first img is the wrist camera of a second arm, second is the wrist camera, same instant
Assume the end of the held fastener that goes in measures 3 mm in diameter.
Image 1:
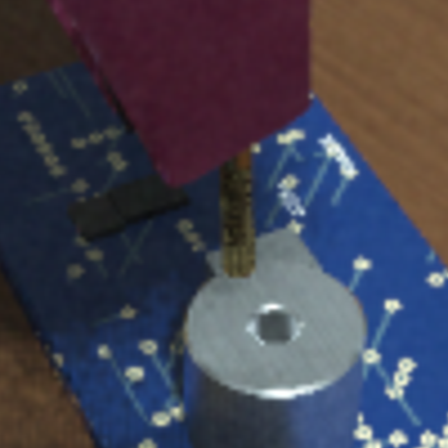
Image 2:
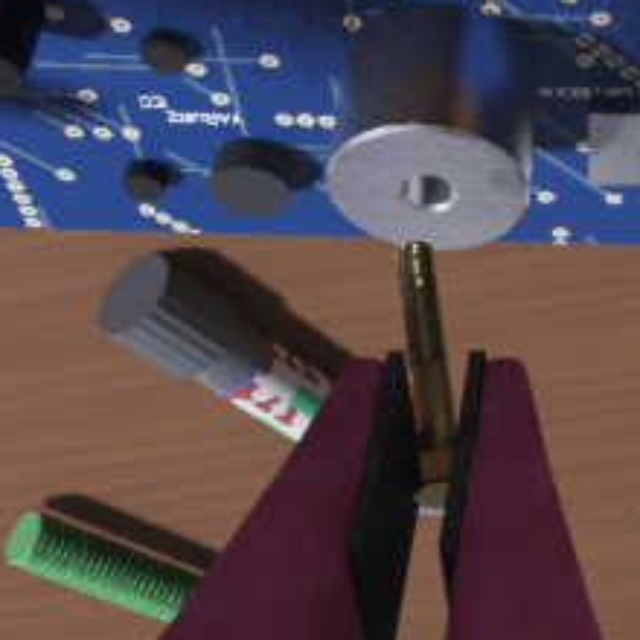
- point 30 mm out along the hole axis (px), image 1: (283, 65)

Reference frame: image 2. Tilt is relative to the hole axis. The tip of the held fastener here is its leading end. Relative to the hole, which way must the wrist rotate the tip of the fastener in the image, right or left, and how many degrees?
Right, 12 degrees

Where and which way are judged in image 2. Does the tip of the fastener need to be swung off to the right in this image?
Yes.
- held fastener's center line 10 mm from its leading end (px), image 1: (236, 170)
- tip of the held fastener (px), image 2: (414, 250)

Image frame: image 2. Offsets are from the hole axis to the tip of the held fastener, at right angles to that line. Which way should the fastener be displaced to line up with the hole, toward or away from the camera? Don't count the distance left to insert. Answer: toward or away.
away

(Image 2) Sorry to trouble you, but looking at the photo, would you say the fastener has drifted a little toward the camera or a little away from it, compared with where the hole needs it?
toward
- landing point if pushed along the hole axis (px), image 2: (425, 166)
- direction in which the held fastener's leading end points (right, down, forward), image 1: [0.05, 0.76, 0.65]
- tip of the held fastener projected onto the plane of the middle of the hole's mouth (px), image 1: (238, 335)
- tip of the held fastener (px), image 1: (239, 269)
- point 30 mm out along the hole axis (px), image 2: (386, 520)
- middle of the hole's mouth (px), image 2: (427, 193)
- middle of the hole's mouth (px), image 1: (274, 323)

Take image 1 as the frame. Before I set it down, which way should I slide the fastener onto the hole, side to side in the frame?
Right
